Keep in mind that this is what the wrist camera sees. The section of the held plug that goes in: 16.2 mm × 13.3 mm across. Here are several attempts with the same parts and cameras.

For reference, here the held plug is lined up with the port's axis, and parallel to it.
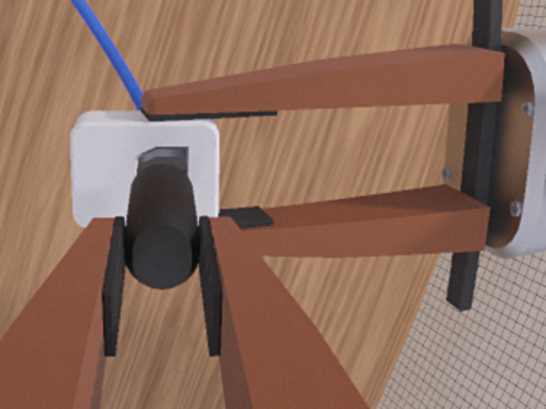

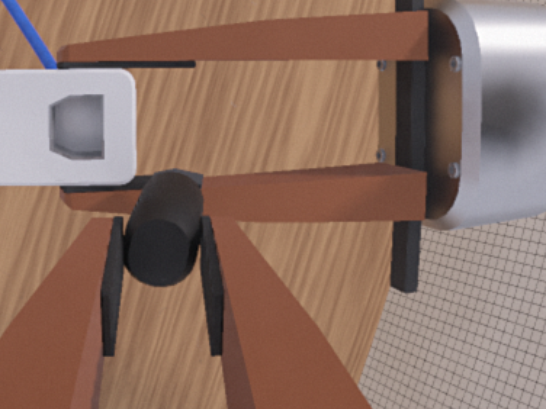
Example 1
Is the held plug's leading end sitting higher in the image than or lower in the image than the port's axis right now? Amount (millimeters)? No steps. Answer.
19.3 mm lower
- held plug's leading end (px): (173, 196)
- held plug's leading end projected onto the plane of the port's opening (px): (173, 195)

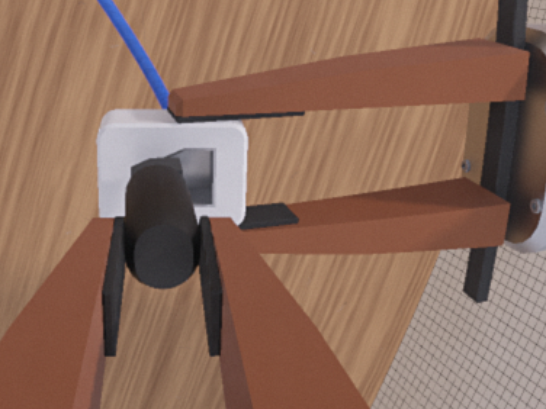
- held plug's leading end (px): (155, 185)
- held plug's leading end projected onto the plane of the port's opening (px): (155, 178)

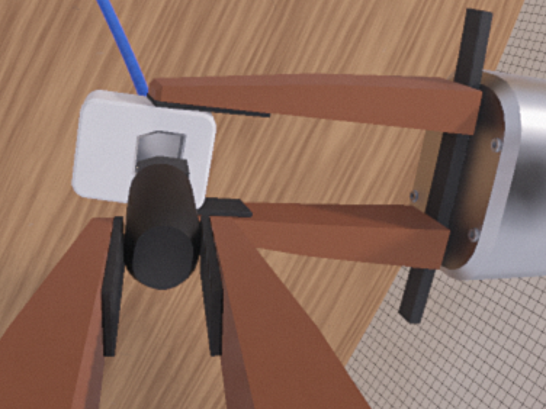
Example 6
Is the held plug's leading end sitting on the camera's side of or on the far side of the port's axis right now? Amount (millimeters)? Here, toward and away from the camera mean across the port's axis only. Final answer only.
0.1 mm to the camera's side
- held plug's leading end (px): (158, 183)
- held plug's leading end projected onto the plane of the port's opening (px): (158, 158)
